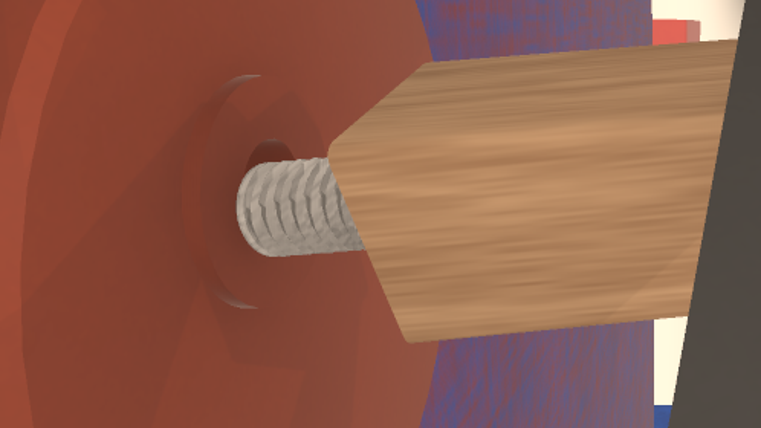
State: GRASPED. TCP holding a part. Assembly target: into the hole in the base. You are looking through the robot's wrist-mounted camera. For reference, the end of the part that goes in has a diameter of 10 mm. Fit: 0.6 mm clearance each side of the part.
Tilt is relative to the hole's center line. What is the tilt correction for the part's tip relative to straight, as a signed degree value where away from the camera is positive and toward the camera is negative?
-9.7°
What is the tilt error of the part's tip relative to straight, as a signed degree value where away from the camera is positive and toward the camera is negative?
+9.7°
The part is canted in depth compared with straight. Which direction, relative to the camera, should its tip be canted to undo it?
Toward the camera
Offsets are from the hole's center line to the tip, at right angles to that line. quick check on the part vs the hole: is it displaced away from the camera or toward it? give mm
toward the camera, 2.4 mm
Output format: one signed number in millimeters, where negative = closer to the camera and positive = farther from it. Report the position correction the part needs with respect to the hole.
2.4
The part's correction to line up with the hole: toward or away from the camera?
Away
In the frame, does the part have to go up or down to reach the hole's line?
It has to go up in the frame.
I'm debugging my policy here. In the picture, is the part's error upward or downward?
Downward
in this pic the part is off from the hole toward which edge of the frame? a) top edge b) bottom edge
b
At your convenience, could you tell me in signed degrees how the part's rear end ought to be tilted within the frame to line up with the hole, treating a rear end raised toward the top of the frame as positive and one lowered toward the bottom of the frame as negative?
-5.2°
